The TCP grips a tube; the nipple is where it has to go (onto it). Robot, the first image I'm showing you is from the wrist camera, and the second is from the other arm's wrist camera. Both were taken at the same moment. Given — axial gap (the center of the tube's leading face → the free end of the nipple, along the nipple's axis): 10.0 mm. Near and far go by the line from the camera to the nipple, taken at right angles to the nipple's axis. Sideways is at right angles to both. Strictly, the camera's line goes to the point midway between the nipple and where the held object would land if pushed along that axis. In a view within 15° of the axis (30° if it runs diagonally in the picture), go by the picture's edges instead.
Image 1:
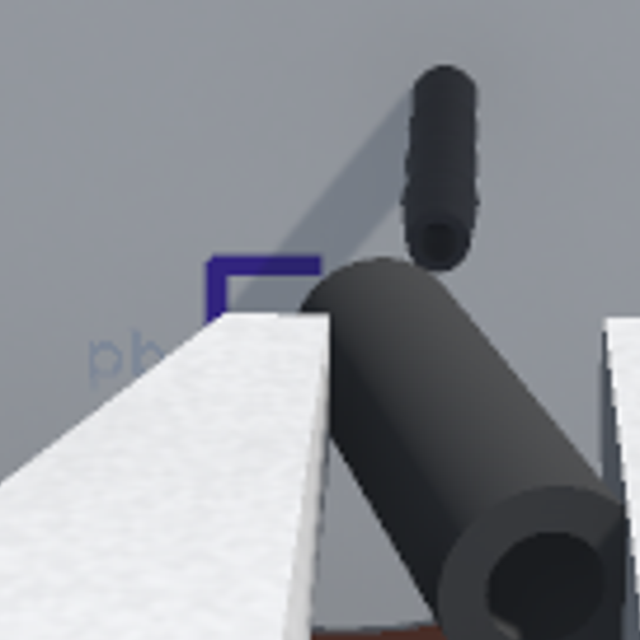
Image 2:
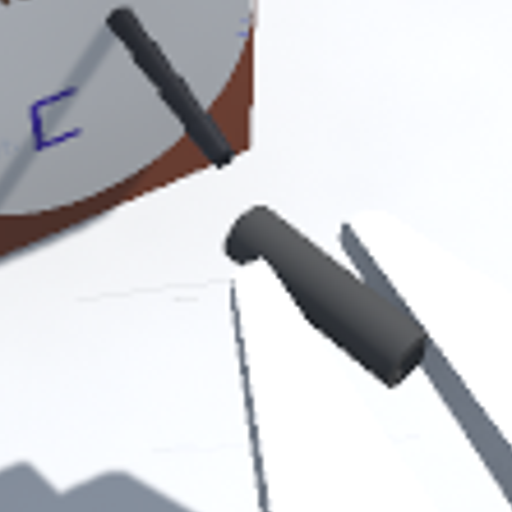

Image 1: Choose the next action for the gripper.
Tilt the tube's back end 15° left, pivoting on its leading end. Shift the tube 3 mm right and 2 mm towards the camera. Then slide it straight on.
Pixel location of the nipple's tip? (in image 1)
[438, 242]
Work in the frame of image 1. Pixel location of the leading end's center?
[375, 338]
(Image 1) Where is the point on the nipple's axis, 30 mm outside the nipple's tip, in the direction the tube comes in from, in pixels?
[427, 480]
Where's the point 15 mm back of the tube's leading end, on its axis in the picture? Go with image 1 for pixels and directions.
[459, 462]
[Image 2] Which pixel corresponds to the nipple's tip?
[224, 159]
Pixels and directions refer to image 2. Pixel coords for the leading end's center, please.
[244, 229]
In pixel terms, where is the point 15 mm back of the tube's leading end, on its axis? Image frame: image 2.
[333, 300]
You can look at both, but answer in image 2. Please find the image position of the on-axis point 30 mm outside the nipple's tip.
[351, 331]
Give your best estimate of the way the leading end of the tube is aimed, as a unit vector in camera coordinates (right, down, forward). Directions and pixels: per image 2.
[-0.70, -0.56, 0.43]
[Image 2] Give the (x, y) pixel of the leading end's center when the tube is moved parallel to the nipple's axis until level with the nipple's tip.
[205, 174]
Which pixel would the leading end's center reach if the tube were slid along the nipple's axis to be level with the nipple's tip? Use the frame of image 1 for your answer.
[382, 270]
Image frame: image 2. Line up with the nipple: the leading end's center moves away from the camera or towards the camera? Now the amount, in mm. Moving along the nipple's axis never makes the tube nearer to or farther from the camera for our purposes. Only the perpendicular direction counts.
0 mm
